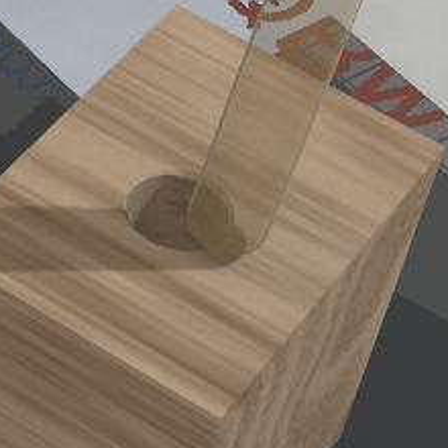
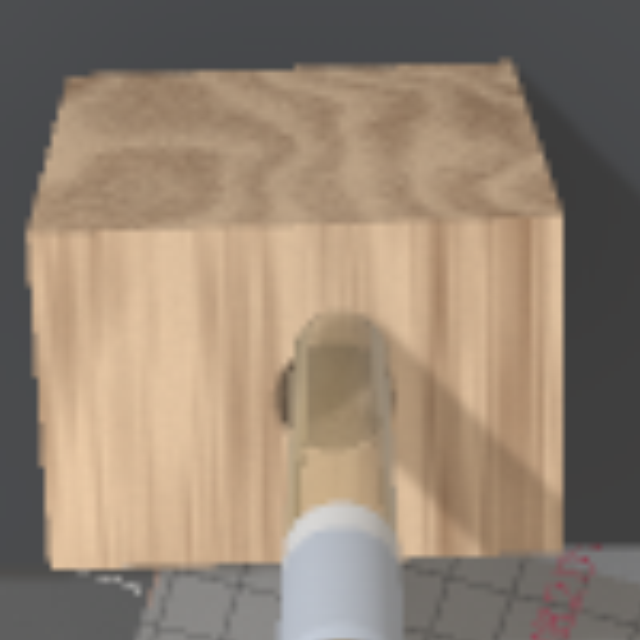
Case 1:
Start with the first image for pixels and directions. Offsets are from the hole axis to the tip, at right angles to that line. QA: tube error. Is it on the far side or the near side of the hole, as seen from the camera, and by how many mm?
Near side, 3 mm
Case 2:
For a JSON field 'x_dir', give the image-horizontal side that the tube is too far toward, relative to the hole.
right
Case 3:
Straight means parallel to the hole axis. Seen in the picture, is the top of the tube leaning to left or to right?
right
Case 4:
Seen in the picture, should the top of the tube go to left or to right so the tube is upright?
left
